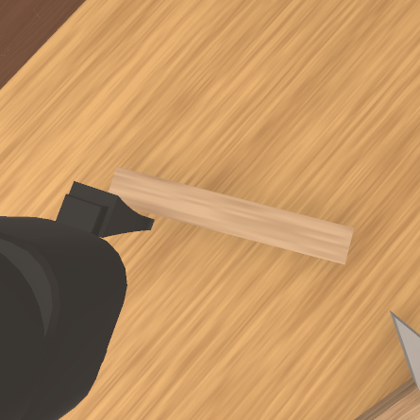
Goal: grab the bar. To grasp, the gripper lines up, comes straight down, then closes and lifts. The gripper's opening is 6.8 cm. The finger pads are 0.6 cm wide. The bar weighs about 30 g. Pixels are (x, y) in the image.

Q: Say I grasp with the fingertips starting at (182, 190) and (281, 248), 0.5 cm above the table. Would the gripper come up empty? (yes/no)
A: yes
